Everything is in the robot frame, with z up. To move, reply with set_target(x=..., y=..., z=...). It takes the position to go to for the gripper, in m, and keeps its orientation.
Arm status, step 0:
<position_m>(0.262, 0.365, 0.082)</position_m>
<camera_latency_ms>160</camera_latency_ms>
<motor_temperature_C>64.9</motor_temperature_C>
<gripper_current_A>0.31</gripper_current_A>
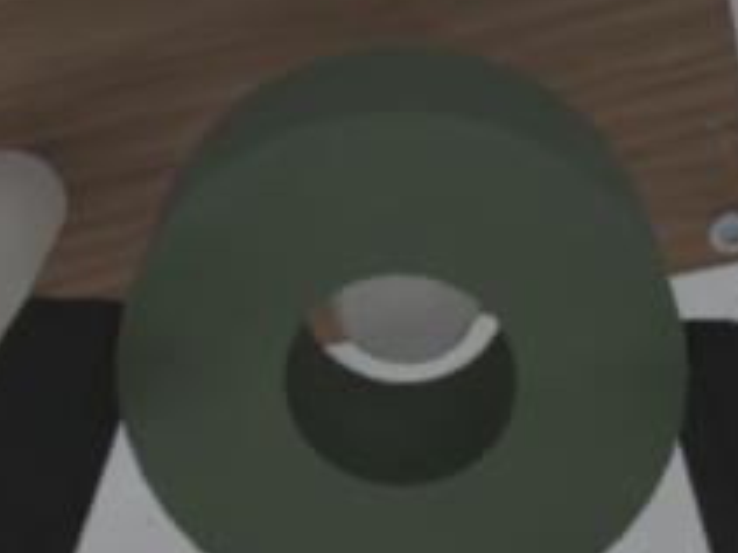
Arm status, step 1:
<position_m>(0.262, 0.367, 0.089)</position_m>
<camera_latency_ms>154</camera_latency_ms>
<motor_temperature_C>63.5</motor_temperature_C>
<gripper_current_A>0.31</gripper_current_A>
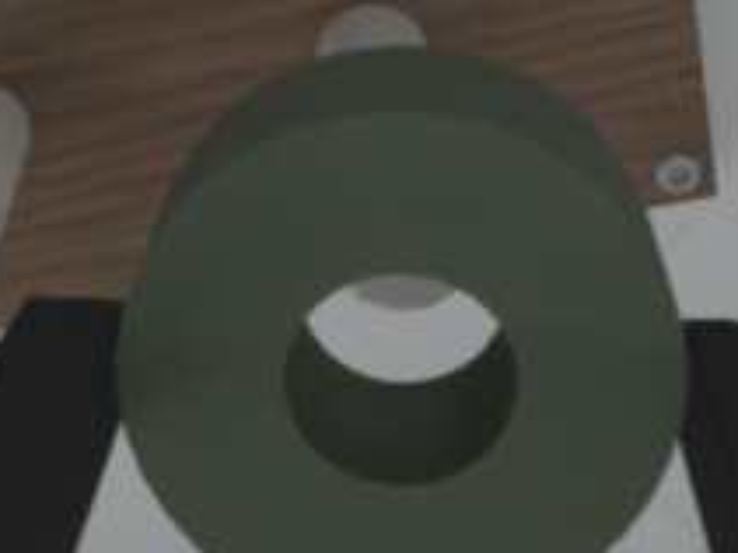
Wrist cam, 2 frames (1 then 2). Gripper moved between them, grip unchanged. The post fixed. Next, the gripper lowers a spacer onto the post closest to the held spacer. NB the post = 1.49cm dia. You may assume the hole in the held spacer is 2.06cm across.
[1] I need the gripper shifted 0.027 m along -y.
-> set_target(x=0.262, y=0.340, z=0.089)
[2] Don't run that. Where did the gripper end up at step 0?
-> (0.262, 0.365, 0.082)
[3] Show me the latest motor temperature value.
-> 63.5 C
